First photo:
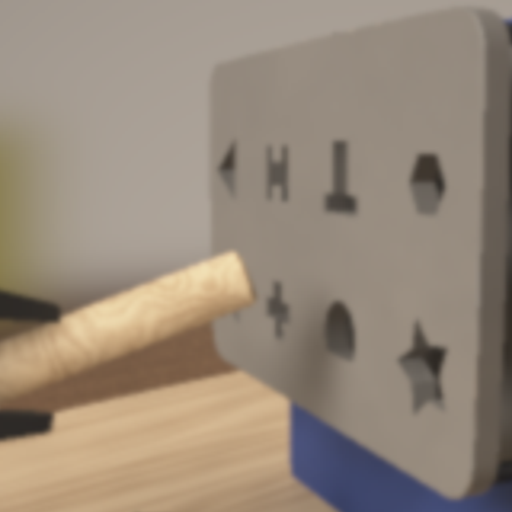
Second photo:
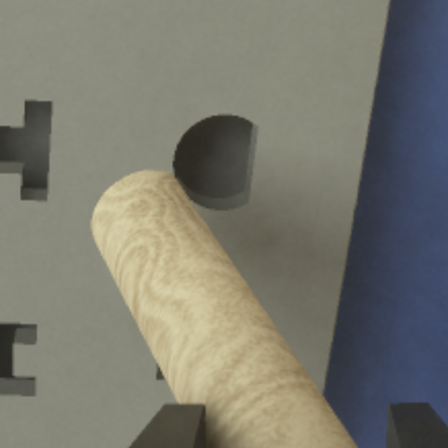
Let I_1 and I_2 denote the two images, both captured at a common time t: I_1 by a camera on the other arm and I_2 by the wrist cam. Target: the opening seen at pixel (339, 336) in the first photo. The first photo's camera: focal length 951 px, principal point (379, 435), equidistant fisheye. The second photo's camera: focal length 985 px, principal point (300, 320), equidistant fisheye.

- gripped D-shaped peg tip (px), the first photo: (248, 282)
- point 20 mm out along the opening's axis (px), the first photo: (269, 343)
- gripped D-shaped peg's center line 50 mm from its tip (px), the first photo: (64, 353)
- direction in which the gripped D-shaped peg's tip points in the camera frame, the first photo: [0.92, -0.36, 0.17]
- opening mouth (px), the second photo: (223, 163)
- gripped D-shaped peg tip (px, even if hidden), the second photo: (141, 213)
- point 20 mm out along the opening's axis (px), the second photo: (235, 200)
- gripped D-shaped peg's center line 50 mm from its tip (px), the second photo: (266, 422)
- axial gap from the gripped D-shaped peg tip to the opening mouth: 24.9 mm
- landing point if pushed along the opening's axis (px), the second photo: (137, 165)
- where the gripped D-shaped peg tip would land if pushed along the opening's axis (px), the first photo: (337, 276)
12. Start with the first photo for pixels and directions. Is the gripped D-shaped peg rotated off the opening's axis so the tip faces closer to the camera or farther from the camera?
closer
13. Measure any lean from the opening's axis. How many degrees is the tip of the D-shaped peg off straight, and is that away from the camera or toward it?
14°, toward the camera
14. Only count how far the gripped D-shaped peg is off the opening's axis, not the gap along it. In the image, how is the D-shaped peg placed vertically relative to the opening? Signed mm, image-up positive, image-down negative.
+16.0 mm
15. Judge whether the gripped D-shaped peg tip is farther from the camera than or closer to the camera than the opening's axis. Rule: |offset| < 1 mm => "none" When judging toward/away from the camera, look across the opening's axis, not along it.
closer
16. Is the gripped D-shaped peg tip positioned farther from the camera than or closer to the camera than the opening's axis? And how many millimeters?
closer, 1.5 mm
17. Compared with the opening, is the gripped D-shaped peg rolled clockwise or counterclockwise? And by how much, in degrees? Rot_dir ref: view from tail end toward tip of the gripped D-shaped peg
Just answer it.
counterclockwise, 7°
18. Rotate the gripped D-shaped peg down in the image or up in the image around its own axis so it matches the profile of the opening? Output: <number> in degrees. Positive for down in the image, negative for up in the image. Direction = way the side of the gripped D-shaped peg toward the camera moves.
7
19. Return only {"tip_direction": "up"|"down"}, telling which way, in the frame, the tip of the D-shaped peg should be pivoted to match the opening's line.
{"tip_direction": "down"}
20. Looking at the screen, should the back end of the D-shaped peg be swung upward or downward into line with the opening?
upward
